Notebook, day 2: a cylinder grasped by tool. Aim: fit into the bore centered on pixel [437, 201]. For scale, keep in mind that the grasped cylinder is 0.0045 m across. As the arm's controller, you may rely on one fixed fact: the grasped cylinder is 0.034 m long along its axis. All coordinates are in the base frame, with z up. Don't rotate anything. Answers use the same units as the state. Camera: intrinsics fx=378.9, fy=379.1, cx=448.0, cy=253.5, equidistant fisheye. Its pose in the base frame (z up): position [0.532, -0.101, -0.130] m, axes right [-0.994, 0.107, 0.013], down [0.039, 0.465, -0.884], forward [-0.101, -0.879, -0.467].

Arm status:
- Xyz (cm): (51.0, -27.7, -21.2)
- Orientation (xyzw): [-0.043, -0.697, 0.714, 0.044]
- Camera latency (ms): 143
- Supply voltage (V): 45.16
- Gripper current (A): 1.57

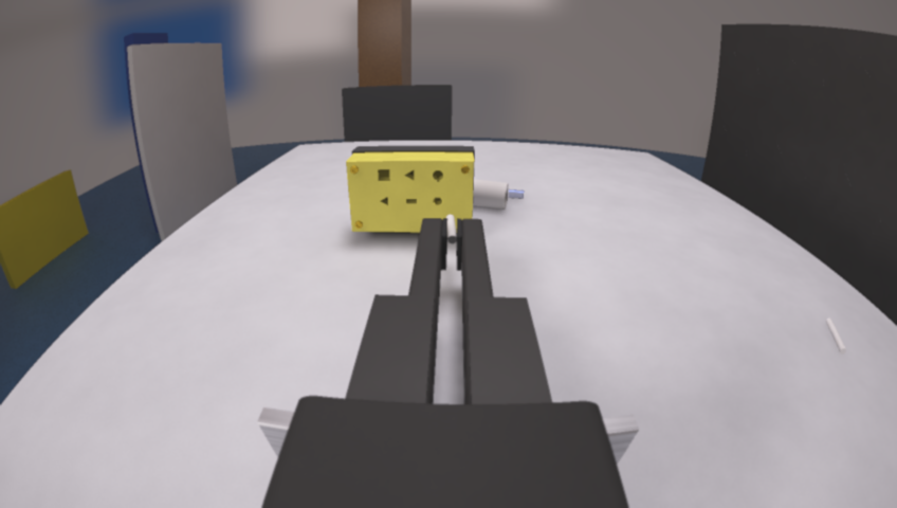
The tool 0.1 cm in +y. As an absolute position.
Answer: (51.0, -27.6, -21.2)
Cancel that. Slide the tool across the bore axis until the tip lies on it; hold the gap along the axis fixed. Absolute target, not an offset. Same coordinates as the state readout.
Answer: (51.8, -27.8, -21.0)
